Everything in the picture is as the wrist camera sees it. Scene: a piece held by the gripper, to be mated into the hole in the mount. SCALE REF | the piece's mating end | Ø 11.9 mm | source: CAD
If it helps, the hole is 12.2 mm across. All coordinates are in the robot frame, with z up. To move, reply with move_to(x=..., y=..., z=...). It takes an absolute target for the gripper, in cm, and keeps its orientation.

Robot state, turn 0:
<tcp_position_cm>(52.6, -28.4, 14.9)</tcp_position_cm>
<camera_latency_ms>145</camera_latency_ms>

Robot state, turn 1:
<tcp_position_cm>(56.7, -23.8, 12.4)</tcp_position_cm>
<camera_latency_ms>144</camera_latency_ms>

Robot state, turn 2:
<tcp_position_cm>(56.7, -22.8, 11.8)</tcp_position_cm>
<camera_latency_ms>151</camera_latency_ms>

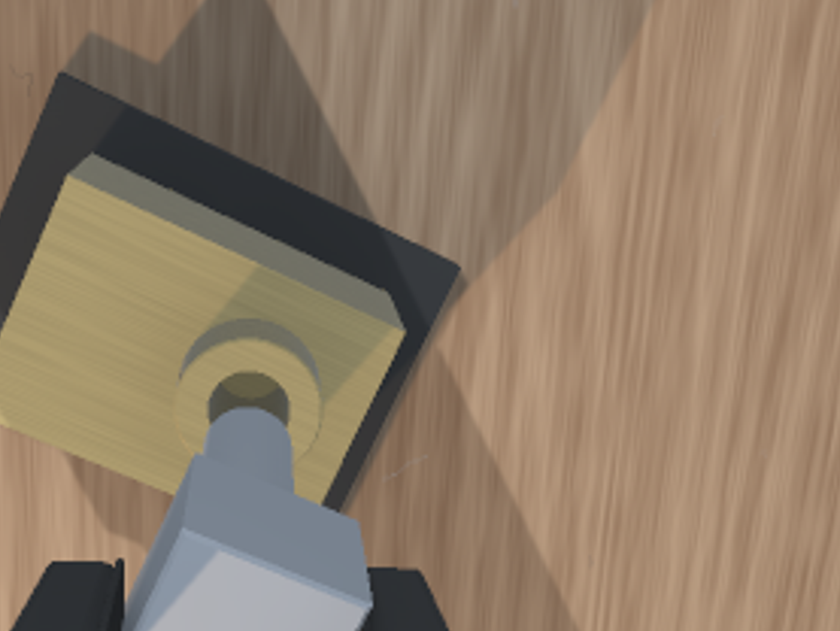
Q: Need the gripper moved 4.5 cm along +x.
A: move_to(x=61.2, y=-22.8, z=11.8)
